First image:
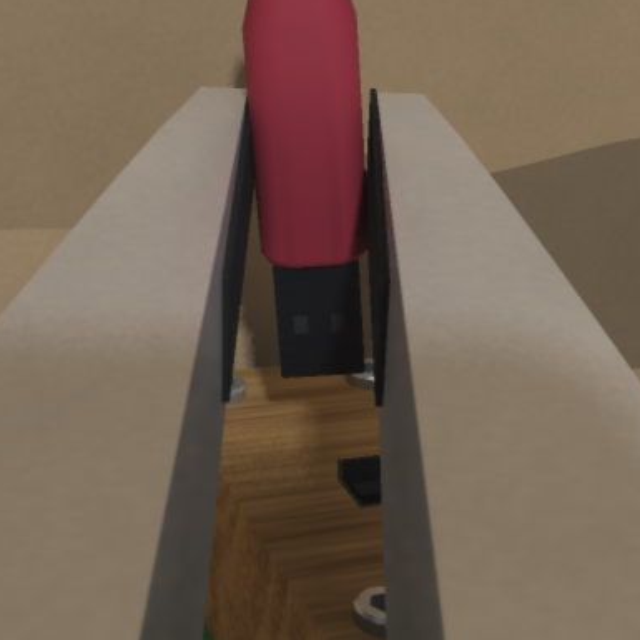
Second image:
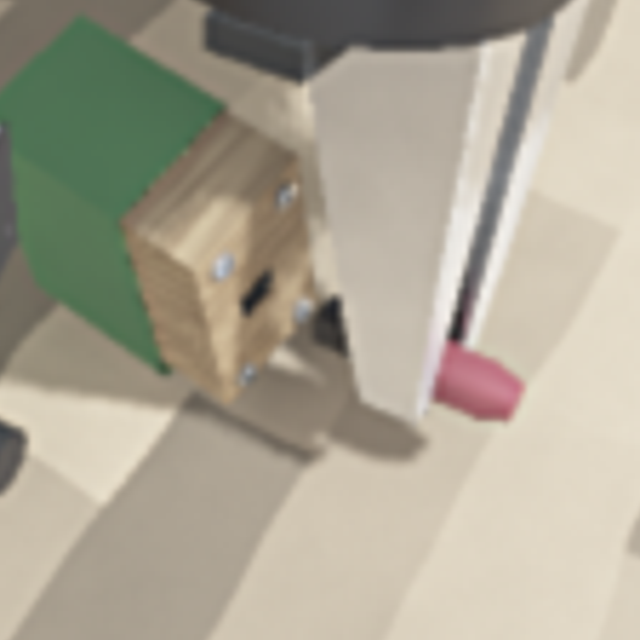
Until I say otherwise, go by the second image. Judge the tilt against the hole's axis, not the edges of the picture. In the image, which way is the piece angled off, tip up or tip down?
Tip down
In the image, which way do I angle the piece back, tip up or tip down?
Tip up
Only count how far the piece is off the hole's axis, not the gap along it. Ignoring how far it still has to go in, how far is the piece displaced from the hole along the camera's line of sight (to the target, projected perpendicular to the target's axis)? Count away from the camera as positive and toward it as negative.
+7.7 mm
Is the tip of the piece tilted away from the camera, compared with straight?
No
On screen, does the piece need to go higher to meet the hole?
No
